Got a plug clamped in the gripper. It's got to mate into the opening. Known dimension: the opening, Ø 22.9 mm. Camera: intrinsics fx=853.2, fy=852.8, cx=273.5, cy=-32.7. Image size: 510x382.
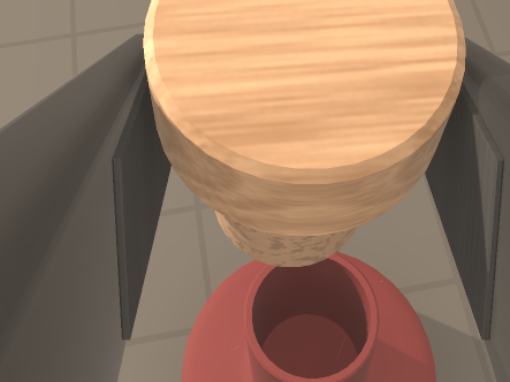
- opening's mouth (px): (311, 314)
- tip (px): (288, 191)
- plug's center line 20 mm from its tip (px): (295, 121)
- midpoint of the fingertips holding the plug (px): (297, 100)
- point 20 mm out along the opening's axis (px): (312, 279)

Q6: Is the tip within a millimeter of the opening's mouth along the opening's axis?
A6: no
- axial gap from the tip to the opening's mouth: 61.7 mm

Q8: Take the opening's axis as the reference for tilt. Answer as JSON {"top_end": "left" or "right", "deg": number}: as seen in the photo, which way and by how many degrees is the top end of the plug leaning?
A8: {"top_end": "right", "deg": 3}

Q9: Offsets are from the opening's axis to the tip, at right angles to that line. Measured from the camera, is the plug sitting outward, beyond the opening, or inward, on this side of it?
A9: Inward

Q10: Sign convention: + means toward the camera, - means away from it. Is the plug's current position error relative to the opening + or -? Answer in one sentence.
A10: The error is +.
